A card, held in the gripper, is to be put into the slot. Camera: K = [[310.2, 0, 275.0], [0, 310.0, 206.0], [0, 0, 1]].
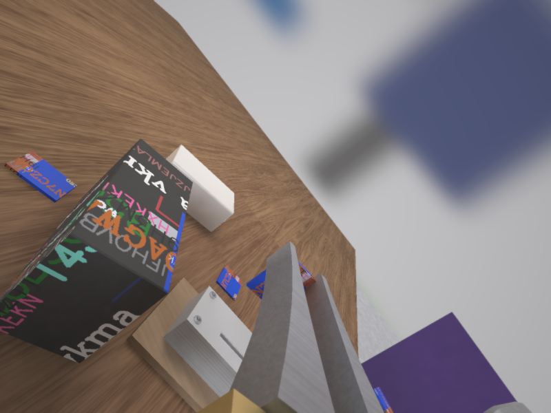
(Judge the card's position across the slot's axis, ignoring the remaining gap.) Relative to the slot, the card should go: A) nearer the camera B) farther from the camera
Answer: B

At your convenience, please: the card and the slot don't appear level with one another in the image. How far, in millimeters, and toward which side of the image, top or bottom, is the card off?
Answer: Toward the top, 16 mm

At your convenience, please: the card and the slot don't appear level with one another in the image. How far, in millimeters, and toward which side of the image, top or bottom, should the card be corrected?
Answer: Toward the bottom, 16 mm

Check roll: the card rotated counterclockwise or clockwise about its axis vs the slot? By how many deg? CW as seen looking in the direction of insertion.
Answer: 12° counterclockwise
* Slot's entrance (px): [233, 348]
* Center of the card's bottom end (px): [260, 297]
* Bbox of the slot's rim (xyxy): [220, 332, 247, 363]
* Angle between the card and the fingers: 88°
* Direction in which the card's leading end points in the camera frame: [-0.76, 0.60, 0.25]
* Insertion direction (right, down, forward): [-0.76, 0.60, 0.25]
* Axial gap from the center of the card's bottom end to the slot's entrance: 38 mm
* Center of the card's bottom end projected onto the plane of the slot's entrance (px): [213, 330]
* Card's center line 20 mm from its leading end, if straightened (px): [286, 278]
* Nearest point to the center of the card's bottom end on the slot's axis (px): [280, 316]
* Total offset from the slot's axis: 18 mm
